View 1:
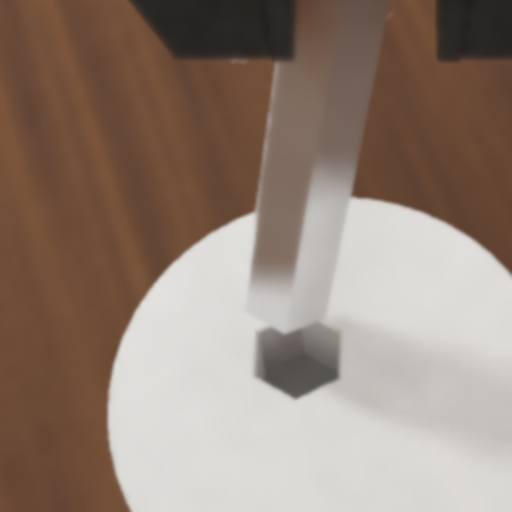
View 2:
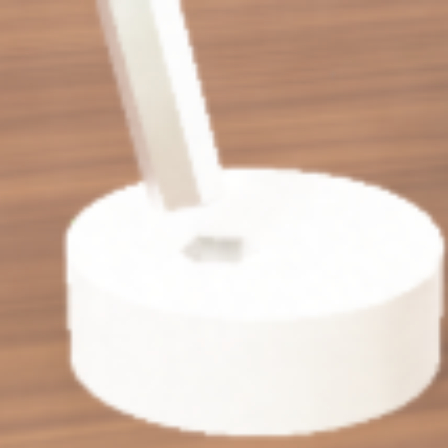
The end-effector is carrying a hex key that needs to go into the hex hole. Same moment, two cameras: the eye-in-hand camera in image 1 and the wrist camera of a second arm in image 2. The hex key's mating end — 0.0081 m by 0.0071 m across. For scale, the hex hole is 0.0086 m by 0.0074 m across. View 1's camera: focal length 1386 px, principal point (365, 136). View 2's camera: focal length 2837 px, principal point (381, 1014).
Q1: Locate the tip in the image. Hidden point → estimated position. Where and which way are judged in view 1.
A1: (285, 300)
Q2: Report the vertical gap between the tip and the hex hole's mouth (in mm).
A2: 5.0 mm
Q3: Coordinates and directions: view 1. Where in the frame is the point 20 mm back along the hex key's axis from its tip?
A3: (313, 135)
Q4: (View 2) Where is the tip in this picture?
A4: (189, 205)
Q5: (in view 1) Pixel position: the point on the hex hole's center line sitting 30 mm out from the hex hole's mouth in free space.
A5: (280, 185)
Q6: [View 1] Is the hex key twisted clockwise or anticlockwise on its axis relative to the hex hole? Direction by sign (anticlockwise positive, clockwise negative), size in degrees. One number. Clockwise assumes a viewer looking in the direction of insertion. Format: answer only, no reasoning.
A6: +1.1
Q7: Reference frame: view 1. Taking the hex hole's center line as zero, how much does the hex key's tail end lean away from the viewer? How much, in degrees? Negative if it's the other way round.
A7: +13.8
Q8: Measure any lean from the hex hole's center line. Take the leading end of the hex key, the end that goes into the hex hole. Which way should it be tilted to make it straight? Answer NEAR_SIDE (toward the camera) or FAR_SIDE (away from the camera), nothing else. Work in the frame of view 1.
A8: FAR_SIDE
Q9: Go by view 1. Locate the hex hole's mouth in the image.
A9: (298, 353)
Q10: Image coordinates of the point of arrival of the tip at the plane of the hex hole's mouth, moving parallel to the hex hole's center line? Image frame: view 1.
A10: (287, 324)
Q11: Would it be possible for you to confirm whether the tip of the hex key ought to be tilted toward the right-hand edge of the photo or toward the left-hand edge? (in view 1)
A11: It ought to be tilted toward the right-hand edge.
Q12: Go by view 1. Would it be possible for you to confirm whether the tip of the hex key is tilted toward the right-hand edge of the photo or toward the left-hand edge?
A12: It is tilted toward the left-hand edge.
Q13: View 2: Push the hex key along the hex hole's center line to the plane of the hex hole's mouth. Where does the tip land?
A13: (190, 252)
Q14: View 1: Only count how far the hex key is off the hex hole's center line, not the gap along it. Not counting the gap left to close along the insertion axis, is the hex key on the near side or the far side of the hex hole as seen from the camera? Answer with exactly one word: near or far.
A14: far
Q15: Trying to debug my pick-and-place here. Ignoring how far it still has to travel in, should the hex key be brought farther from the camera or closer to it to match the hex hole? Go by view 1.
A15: Closer
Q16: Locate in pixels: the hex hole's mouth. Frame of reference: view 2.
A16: (217, 249)
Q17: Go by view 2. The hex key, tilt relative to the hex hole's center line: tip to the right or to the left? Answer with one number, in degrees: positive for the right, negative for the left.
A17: +13.8
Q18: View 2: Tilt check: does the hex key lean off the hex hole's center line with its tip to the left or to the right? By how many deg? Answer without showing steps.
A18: right, 13.8°
